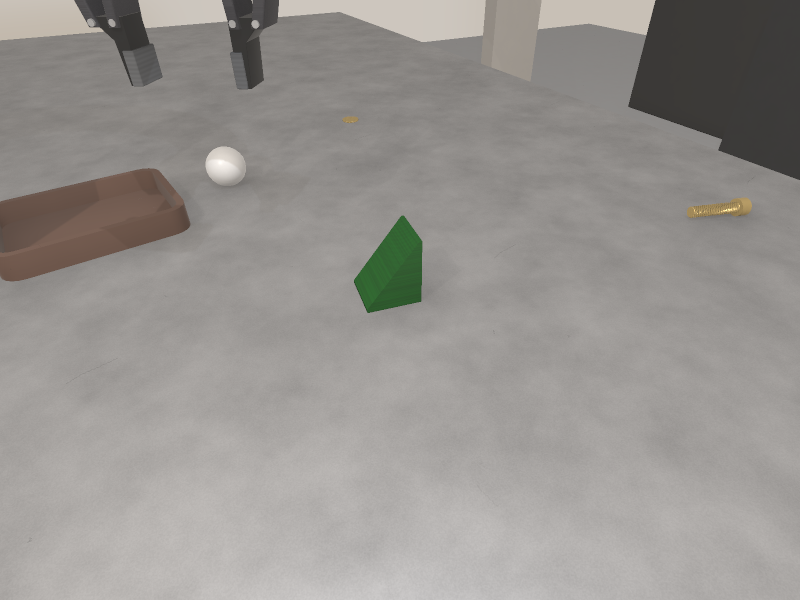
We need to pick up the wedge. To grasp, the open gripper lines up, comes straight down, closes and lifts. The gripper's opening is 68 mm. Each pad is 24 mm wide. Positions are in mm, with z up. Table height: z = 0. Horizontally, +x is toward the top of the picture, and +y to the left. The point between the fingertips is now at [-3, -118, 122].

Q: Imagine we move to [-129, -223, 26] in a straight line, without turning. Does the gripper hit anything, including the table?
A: No
